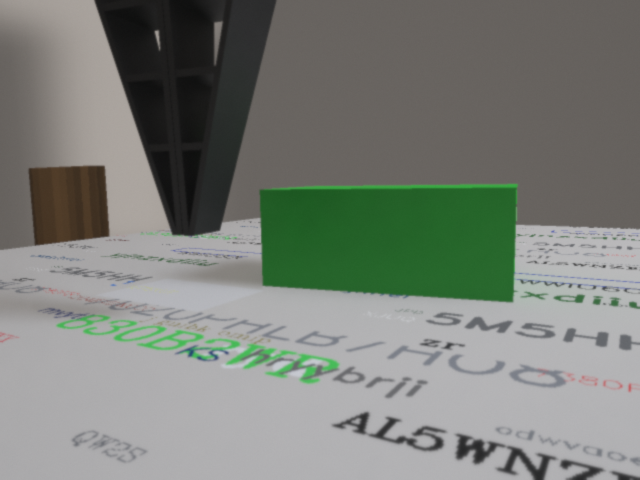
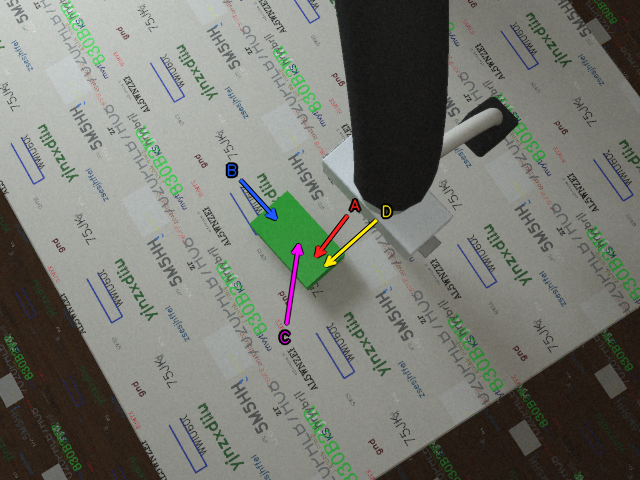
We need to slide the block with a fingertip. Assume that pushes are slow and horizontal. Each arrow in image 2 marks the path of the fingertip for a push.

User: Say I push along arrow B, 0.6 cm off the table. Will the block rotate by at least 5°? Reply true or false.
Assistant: false

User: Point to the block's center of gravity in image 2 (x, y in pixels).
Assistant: (297, 241)
